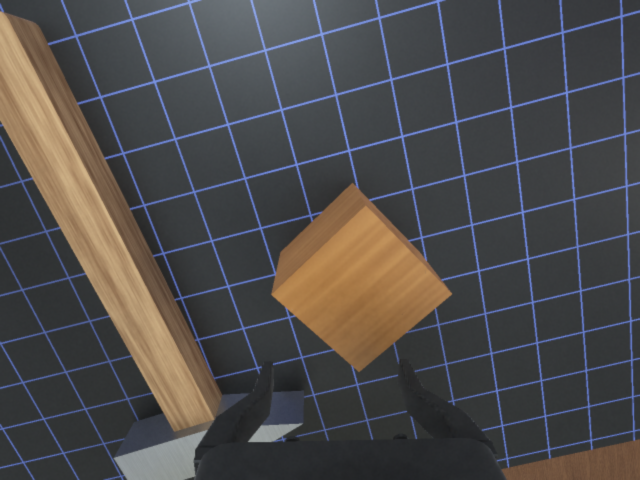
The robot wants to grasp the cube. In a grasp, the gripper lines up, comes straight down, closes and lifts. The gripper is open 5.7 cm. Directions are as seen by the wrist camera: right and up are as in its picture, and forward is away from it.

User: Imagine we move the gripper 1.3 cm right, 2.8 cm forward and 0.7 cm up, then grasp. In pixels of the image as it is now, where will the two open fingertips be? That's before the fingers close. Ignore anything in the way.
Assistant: [303, 342] and [411, 340]

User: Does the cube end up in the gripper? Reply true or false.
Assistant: false

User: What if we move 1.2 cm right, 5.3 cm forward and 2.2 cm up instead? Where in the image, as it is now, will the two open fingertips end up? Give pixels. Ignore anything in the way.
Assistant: [303, 305] and [400, 304]

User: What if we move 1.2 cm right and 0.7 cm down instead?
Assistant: [299, 388] and [424, 386]

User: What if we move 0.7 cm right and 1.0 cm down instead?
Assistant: [289, 395] and [413, 392]

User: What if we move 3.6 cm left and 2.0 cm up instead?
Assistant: [195, 328] and [320, 326]
